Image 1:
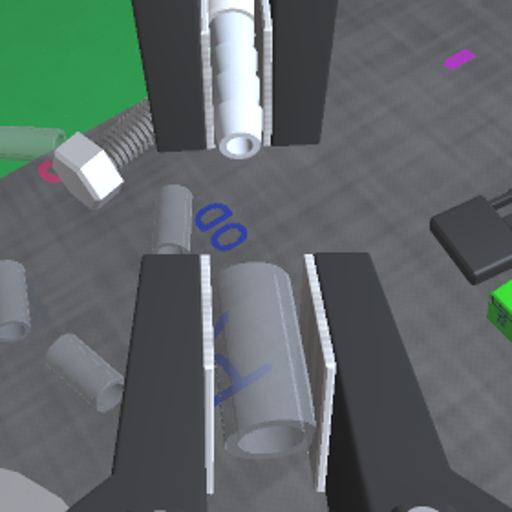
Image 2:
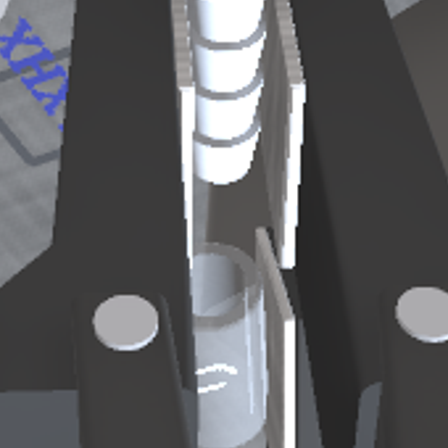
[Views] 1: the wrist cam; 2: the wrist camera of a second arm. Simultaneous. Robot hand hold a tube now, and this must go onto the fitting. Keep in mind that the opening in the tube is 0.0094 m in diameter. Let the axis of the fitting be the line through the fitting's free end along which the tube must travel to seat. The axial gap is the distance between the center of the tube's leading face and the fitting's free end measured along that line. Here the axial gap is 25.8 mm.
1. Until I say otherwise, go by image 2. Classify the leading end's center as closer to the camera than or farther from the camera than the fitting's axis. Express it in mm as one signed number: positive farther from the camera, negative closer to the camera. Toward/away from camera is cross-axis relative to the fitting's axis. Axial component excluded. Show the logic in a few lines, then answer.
Image 2: leading end at (209, 284), fitting at (218, 158)
Image 1: leading end at (247, 284), fitting at (239, 145)
Let g be the gap along the axis, d the offset away from image 2's camera, and s the offset to the right in image 2
s ≈ -0.6 mm
In image 2 it looks 15.3 mm out along the axis: 0.67 g - 0.74 d = 15.3
In image 1 it looks 21.6 mm out along the axis: 0.77 g + 0.64 d - 0.04 s = 21.6
Solving: g = 25.8 mm, d = 2.7 mm
Answer: 2.7

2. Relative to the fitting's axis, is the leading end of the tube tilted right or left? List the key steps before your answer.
Leading end at (209, 284)
20 mm back along its center line: (216, 379)
If it were straight, that would be at (205, 380)
The difference has a component of 10.8 px right
At about 7.59 px/mm, that's 10.8 / 7.59 = 1.4 mm
Its back end leans asin(1.4 / 20) = 4° that way, so its leading end points left
Answer: Left
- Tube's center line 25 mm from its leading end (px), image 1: (271, 436)
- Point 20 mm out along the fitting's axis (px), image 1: (247, 243)
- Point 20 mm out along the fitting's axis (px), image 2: (214, 273)
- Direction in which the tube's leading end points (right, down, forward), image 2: [-0.08, -0.80, -0.59]
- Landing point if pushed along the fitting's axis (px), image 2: (214, 140)
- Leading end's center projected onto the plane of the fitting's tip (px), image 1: (237, 156)

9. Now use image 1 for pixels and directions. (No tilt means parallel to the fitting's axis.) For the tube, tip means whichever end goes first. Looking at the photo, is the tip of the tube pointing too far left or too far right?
It's pointing too far left.

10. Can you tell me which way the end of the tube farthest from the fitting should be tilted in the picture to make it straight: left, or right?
Left

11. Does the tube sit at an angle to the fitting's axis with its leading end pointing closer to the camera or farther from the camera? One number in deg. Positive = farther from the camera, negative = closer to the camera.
0
